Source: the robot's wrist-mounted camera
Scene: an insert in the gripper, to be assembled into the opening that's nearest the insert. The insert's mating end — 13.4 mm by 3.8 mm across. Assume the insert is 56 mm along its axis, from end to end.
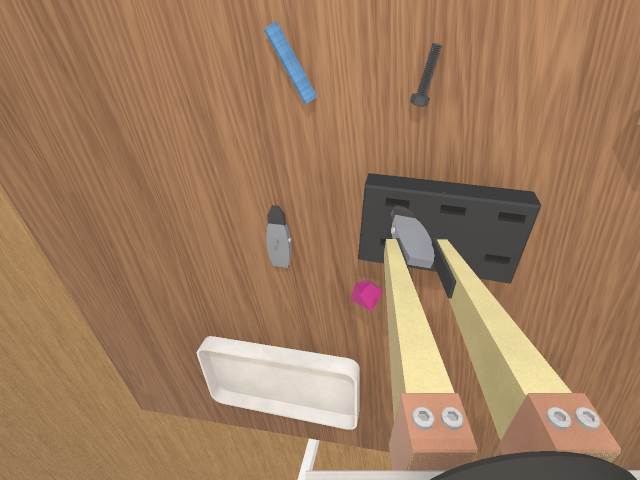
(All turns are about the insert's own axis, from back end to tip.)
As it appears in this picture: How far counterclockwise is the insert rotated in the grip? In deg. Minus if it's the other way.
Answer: -12
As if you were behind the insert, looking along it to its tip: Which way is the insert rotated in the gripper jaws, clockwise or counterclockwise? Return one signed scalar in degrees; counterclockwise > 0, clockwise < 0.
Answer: -12
